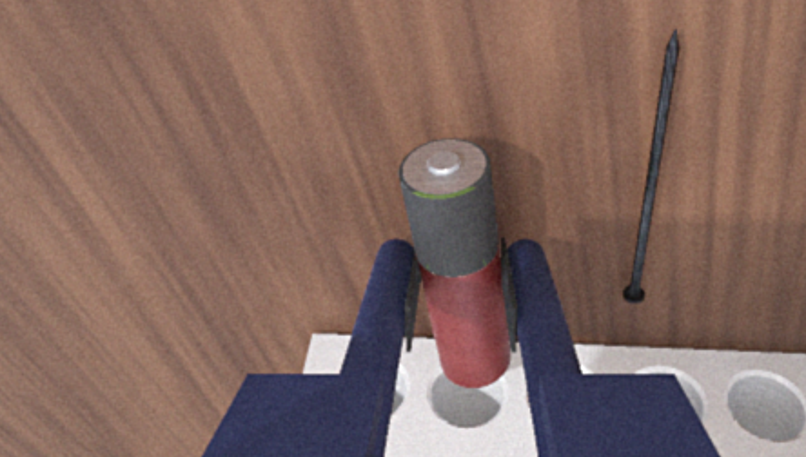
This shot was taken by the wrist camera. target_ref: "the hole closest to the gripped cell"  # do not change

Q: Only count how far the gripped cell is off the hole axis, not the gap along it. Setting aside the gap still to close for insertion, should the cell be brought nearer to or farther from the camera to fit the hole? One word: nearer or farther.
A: nearer
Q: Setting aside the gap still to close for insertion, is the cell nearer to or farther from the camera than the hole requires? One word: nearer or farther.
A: farther
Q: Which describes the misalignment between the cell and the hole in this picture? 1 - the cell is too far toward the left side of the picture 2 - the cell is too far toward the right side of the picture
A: 2
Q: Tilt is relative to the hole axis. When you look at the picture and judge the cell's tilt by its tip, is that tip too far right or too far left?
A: The tip is too far right.
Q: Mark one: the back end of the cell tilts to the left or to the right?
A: left
